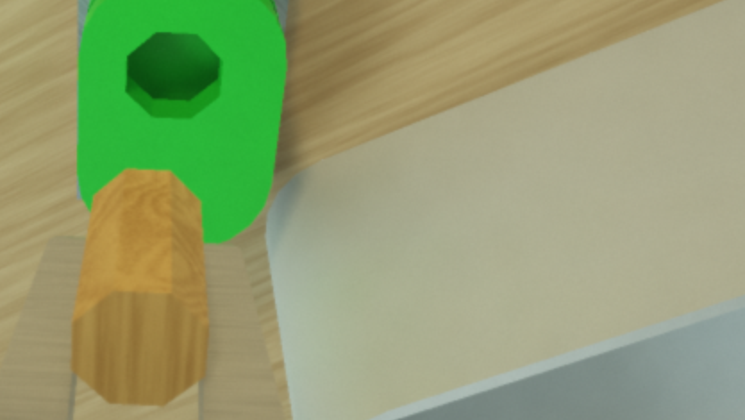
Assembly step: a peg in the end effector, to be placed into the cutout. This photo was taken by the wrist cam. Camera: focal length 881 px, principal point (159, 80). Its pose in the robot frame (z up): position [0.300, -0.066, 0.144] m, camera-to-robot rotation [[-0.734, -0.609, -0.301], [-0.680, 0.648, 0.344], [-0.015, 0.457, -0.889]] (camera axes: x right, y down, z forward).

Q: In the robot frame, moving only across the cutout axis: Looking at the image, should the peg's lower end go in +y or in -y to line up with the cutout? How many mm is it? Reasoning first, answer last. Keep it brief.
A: Move right ≈ 4.2 mm, along [-0.75, -0.67, 0.00]
Move away from the camera ≈ -2.6 mm, along [-0.67, 0.75, 0.00]
y: 4.2 × -0.67 + -2.6 × 0.75 = -4.8 mm
Final answer: 4.8 mm -y
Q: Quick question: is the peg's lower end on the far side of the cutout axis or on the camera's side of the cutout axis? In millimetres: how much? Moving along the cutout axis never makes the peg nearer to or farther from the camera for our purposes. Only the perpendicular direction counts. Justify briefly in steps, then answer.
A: Tip at (146, 217), cutout at (173, 76)
Gap along the axis ≈ 43.2 mm
Pushed straight in, it lands at (152, 87)
Its miss has a component of 11.8 px away from the camera
Scale that way ≈ 4.5 px/mm
Offset = 11.8 / 4.5 = 2.6 mm
Final answer: 2.6 mm to the far side
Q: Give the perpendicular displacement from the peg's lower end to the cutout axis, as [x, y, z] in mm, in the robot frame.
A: [-1.4, -4.8, 0.0]
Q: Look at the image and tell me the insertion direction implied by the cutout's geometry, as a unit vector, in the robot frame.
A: [0.00, 0.00, -1.00]
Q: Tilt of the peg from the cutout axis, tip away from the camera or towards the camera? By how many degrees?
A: 7° away
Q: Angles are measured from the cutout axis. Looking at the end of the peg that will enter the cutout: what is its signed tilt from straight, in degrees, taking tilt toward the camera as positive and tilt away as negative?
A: -7°
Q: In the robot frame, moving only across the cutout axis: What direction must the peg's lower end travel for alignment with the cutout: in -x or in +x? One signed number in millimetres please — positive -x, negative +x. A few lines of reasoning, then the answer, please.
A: Move right ≈ 4.2 mm, along [-0.75, -0.67, 0.00]
Move away from the camera ≈ -2.6 mm, along [-0.67, 0.75, 0.00]
x: 4.2 × -0.75 + -2.6 × -0.67 = -1.4 mm
Final answer: 1.4
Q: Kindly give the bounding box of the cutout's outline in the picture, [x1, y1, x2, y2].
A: [125, 32, 222, 118]
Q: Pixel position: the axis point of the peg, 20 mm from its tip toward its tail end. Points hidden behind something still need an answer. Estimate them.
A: (142, 291)
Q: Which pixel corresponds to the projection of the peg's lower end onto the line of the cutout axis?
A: (173, 204)
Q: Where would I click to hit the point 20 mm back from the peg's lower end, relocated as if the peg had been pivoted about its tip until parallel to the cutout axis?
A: (142, 306)
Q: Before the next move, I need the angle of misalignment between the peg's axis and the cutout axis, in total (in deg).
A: 7
